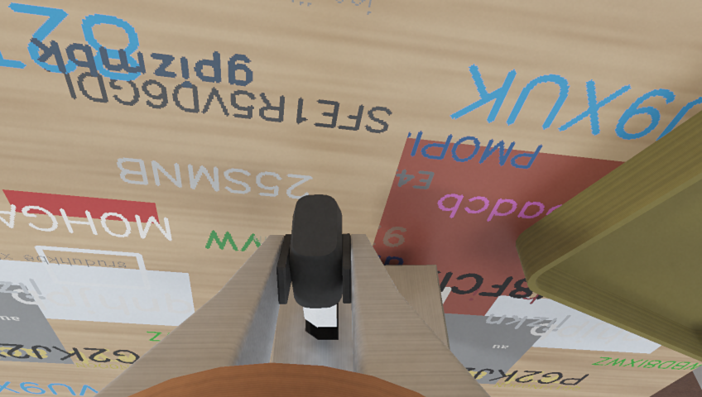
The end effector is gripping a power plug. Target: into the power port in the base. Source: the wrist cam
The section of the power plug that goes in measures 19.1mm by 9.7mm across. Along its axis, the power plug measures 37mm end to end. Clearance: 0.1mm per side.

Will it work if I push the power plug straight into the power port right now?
Yes. It's lined up and straight, so guide it straight in.
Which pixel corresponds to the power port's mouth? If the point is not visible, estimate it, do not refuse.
x=322, y=311
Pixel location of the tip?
x=321, y=299
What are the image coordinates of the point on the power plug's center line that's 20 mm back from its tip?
x=318, y=262
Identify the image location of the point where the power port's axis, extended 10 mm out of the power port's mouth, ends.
x=321, y=295
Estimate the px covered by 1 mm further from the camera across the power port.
2.8
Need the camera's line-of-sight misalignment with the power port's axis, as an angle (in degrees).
29°
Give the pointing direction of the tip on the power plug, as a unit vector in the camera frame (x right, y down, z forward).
[0.00, 0.68, 0.73]
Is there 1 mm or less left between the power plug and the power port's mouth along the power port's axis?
no
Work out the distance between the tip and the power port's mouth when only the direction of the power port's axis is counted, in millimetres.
8 mm
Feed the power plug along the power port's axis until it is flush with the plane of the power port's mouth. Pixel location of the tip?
x=322, y=311
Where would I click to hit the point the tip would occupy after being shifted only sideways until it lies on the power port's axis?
x=321, y=299
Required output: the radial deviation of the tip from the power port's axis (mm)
0 mm
